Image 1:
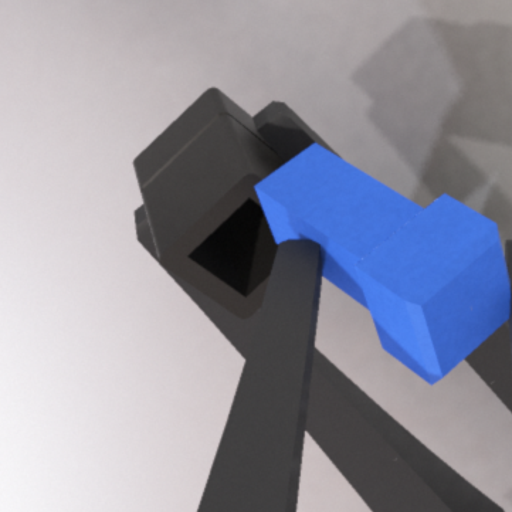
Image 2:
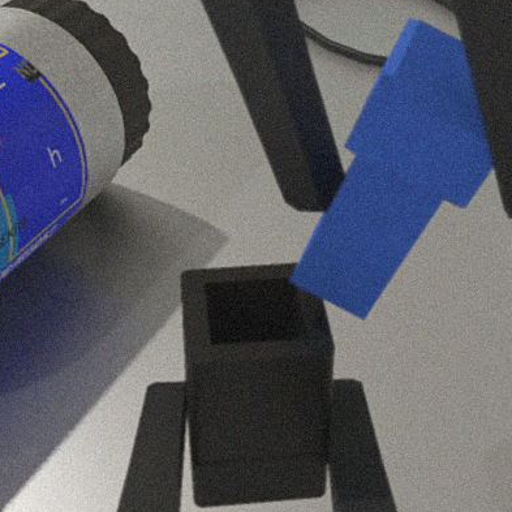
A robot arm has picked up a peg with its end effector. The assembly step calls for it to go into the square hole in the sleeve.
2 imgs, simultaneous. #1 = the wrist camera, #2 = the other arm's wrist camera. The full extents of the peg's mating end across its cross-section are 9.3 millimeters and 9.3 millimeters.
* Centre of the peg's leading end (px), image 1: [294, 192]
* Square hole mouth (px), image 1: [247, 248]
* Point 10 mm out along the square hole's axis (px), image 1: [266, 296]
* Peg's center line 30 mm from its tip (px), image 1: [465, 305]
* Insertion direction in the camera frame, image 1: [-0.36, -0.42, 0.83]
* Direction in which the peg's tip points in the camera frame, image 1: [-0.67, -0.31, 0.67]
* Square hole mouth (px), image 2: [254, 309]
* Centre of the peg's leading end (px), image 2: [337, 275]
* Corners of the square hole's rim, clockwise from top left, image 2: [204, 283], [294, 277], [307, 338], [210, 345]
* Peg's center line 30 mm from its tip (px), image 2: [455, 79]
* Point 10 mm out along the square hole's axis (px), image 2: [254, 238]
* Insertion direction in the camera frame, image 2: [-0.01, 0.82, 0.58]
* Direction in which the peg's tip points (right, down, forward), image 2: [-0.32, 0.66, 0.68]
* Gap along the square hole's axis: 2 mm
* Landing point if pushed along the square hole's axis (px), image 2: [336, 288]
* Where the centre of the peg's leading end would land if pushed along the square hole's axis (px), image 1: [290, 183]
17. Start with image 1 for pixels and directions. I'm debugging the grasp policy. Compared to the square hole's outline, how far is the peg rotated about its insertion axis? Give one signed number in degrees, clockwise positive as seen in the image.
25°
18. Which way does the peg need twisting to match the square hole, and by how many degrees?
Counterclockwise, 25°
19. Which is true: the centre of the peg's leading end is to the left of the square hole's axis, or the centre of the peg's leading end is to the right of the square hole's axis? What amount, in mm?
Right, 8 mm
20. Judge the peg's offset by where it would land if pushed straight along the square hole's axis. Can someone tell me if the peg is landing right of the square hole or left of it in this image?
It's landing right of it.
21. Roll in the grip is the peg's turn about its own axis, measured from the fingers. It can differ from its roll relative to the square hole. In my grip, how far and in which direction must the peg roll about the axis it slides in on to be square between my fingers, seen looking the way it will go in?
17° clockwise
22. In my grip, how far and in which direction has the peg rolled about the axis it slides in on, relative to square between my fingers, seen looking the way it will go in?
17° counterclockwise
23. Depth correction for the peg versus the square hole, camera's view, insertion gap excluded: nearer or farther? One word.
farther
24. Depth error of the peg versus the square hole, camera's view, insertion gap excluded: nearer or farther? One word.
nearer
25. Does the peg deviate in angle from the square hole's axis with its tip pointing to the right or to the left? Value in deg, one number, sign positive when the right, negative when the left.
-21
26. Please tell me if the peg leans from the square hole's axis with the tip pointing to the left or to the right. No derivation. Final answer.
Left
